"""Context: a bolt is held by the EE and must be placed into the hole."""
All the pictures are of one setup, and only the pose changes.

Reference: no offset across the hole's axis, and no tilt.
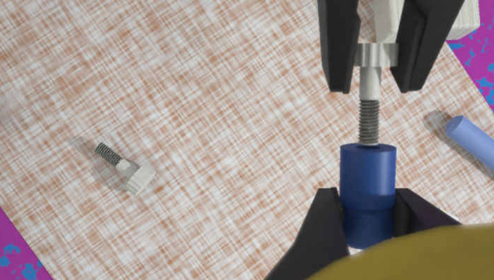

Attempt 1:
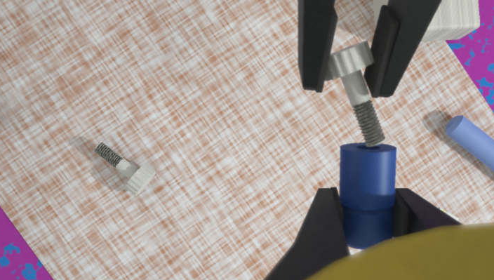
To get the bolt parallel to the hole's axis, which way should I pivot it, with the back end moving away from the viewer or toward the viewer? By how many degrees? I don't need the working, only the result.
4.1° away
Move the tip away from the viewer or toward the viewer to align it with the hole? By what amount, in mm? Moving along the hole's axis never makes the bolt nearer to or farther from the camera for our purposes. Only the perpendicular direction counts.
0.8 mm toward
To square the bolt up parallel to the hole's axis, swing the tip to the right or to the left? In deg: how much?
21.4° left
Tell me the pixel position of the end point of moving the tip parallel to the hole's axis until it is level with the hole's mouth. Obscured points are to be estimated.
(376, 147)

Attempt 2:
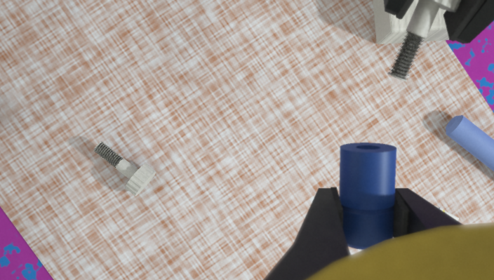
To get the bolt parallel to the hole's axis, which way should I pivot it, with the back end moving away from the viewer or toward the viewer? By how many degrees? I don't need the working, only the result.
0.5° away
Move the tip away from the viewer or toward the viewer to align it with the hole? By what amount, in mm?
2.7 mm toward
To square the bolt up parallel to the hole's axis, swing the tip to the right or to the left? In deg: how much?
21.4° right
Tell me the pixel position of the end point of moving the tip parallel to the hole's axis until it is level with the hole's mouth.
(394, 146)

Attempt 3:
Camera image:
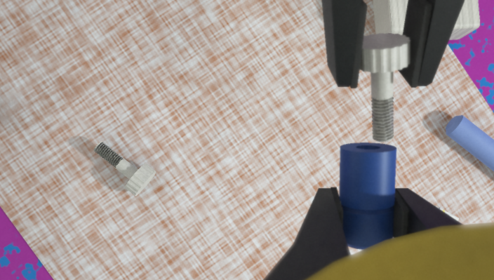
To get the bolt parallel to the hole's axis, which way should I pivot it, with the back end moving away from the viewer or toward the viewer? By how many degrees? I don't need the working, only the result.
17.0° away
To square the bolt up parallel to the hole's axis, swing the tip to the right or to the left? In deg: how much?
3.1° left
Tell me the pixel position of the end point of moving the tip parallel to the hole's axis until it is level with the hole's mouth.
(382, 147)

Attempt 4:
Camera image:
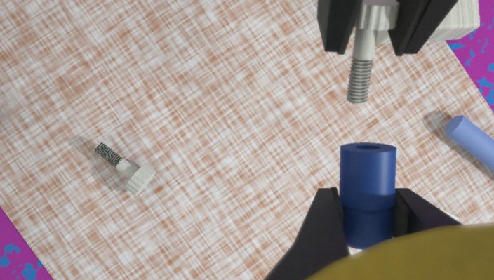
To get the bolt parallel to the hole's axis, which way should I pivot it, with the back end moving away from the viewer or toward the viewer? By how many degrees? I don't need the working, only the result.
14.3° away
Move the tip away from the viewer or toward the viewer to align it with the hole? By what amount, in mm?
1.3 mm toward
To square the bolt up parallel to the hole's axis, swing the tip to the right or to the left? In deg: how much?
6.8° right
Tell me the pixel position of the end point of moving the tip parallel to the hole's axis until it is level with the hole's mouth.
(355, 146)

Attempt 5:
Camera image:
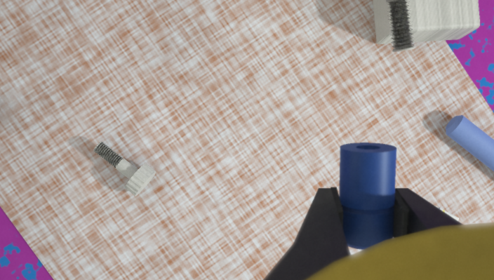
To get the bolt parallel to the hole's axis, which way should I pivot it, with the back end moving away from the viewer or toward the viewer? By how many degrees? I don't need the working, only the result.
3.2° away
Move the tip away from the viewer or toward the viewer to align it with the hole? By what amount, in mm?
5.6 mm away
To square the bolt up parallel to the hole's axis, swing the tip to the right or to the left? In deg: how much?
9.2° left
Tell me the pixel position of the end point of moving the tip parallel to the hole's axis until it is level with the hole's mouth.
(399, 151)
